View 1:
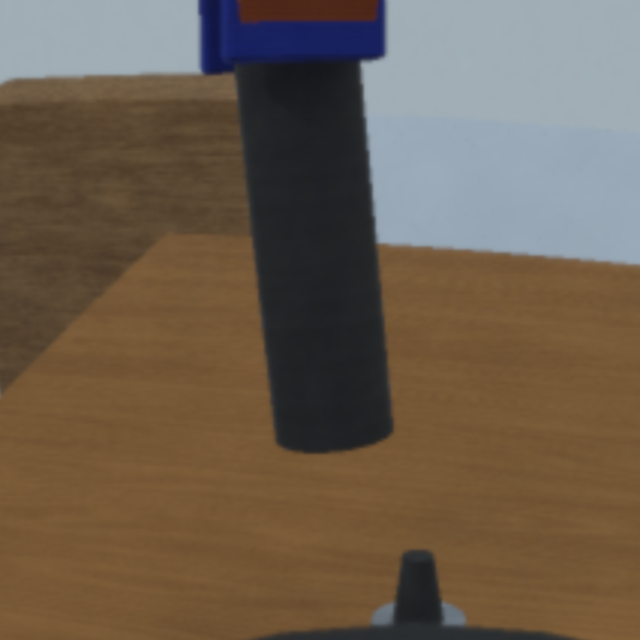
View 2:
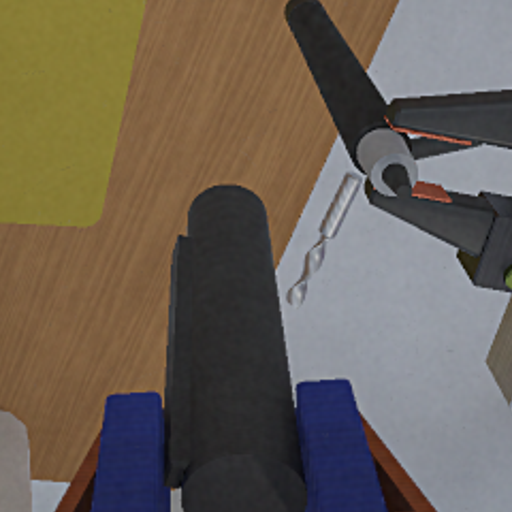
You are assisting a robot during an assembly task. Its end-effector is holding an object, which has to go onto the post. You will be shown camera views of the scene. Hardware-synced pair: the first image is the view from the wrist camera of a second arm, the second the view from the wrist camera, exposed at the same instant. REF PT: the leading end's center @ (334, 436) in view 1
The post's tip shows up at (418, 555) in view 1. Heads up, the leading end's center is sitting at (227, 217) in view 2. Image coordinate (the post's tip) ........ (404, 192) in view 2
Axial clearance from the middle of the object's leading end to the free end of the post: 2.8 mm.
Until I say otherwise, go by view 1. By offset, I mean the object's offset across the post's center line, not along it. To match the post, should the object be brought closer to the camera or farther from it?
Closer
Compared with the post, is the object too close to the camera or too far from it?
Too far
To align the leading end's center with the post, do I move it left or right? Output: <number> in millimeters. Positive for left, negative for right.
-8.7
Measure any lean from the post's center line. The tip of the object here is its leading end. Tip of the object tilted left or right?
Right
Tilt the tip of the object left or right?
Left
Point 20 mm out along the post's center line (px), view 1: (416, 350)
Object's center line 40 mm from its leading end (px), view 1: (301, 105)
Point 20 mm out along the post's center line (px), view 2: (439, 255)
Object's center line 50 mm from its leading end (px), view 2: (242, 466)
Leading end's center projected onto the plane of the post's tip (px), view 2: (226, 209)
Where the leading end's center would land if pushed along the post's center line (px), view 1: (335, 457)
